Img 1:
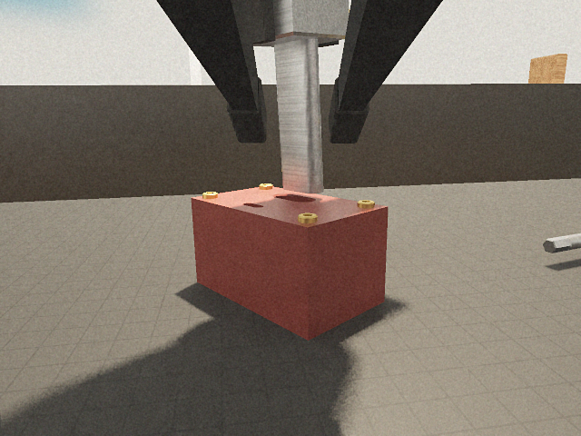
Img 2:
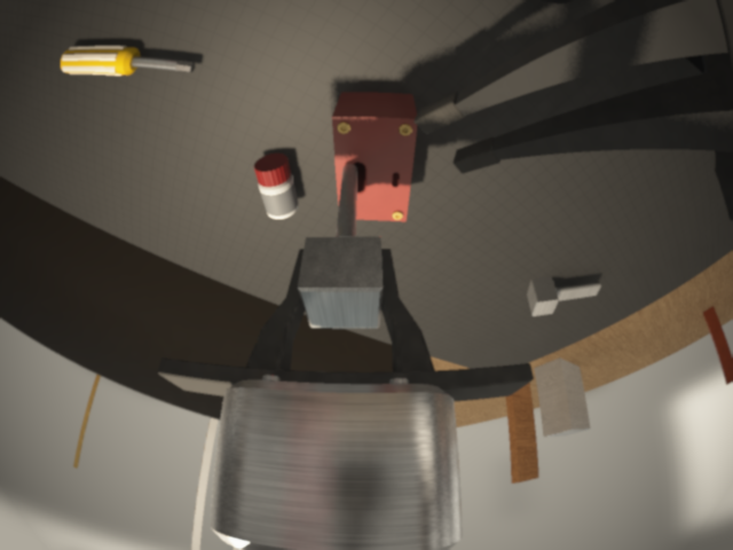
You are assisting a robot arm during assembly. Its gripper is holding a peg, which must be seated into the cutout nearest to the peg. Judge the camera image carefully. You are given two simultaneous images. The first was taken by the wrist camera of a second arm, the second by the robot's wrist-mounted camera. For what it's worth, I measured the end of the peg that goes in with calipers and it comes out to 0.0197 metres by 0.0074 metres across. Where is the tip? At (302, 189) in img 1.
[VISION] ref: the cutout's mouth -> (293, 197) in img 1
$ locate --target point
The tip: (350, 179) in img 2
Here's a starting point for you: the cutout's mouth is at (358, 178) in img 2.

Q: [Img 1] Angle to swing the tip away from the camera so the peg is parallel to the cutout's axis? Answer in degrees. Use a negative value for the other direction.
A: -2

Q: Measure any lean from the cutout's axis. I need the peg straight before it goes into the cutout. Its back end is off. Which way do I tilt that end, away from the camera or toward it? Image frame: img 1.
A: Away from the camera.

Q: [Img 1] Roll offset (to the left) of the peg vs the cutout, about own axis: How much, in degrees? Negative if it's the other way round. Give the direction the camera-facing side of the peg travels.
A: 0

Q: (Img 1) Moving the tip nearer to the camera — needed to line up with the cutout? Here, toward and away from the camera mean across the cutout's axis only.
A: Yes

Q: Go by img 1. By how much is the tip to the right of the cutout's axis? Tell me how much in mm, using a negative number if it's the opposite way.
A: +3.8

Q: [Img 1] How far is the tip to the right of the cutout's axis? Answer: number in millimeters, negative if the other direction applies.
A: +3.8

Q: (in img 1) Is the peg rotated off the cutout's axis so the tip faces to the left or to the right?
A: Right

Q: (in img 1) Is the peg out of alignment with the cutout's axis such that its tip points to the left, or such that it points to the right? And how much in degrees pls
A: Right, 2°
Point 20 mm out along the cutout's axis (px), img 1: (292, 146)
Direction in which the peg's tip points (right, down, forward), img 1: [0.06, 0.96, 0.27]
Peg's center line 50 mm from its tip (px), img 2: (345, 250)
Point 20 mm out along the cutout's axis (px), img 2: (355, 202)
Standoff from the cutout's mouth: 2.7 mm
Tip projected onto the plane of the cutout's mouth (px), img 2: (350, 176)
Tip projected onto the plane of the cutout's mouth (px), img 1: (302, 196)

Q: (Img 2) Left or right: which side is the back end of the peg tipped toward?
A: Right

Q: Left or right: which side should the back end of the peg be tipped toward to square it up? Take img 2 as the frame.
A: Left
